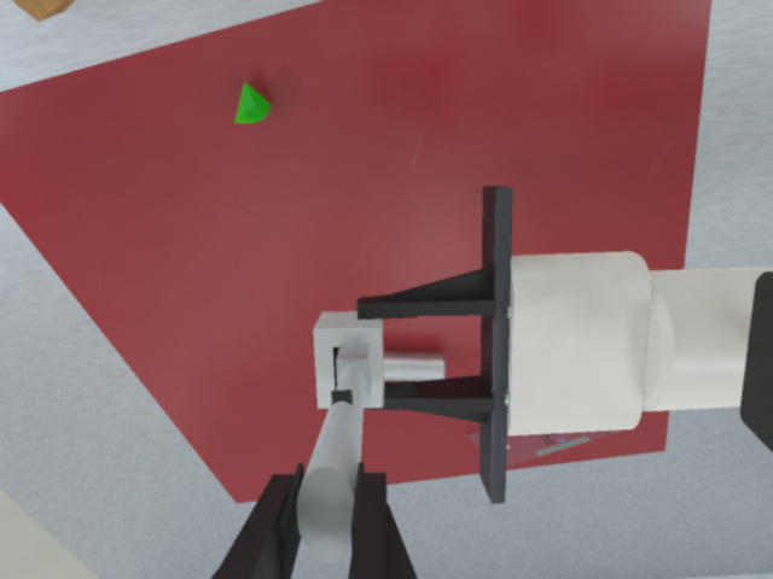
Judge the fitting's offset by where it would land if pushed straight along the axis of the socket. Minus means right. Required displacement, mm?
2.3 mm
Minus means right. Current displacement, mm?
-2.3 mm
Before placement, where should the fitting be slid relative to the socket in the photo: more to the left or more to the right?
It should be slid more to the left.
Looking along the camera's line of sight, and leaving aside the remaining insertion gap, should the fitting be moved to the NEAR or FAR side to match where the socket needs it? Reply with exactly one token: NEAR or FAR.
FAR
